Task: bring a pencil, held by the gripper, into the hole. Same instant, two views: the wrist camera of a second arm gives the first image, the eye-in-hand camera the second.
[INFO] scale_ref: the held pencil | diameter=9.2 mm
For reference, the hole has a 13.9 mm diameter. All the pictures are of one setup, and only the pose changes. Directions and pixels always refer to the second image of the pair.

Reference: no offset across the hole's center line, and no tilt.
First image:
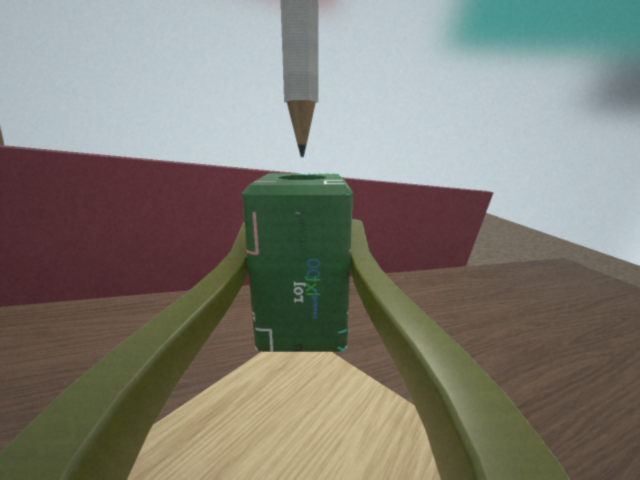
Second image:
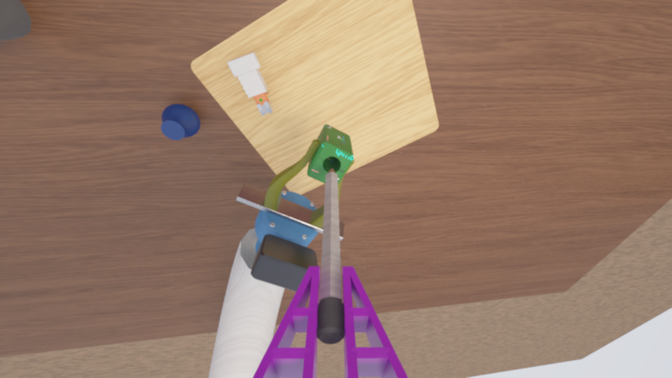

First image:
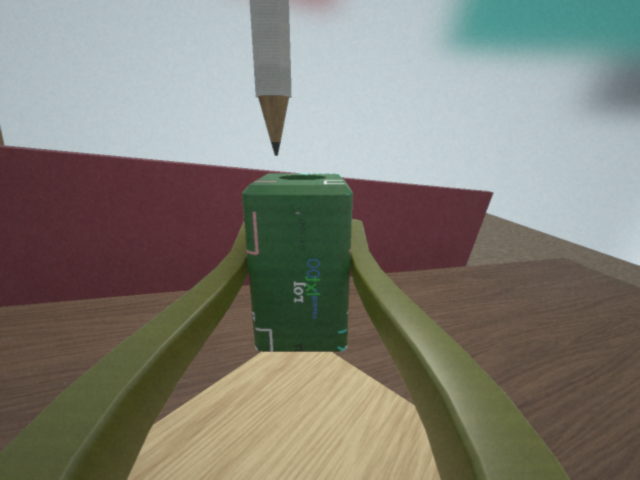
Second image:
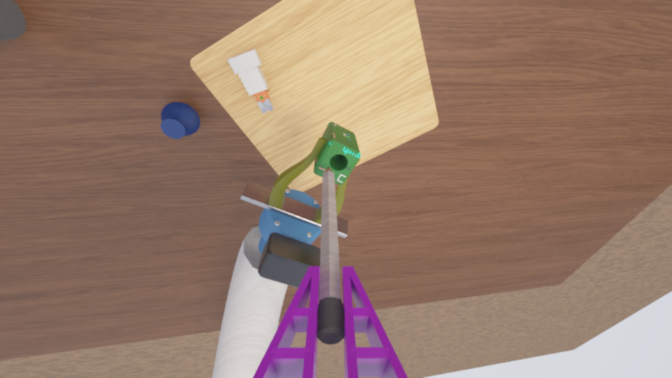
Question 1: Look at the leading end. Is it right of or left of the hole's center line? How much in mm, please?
8 mm left
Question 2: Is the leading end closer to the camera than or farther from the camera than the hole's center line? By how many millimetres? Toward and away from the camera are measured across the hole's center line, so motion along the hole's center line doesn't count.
0 mm
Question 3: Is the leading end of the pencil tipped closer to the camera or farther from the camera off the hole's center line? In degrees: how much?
0.0 degrees

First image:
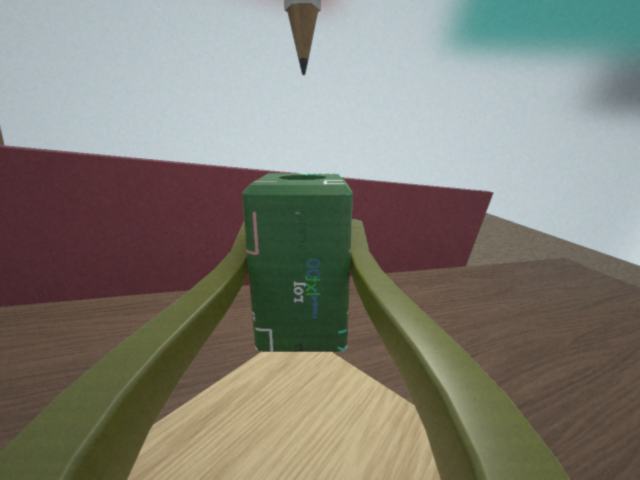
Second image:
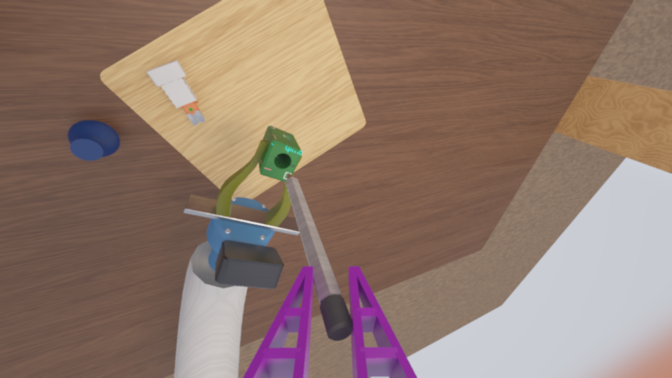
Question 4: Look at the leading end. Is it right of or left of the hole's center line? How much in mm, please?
2 mm right
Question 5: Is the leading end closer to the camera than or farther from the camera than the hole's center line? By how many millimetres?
1 mm closer
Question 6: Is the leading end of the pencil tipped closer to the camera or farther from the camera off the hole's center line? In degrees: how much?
0.0 degrees
